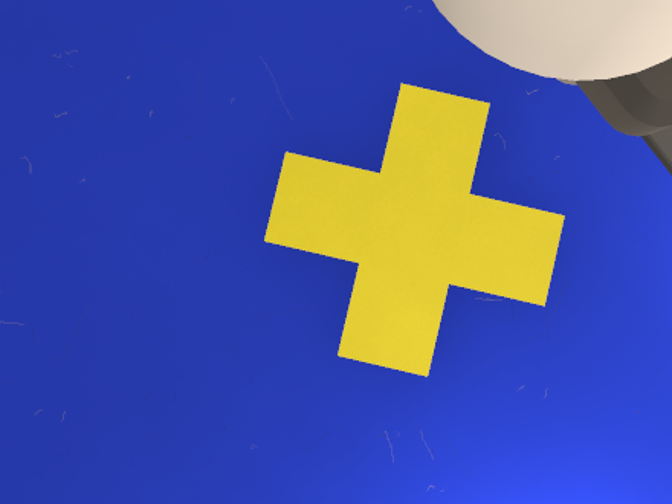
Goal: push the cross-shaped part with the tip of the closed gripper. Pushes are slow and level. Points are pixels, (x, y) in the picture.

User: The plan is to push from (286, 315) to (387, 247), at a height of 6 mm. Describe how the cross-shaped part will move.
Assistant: It slides along with almost no turn.
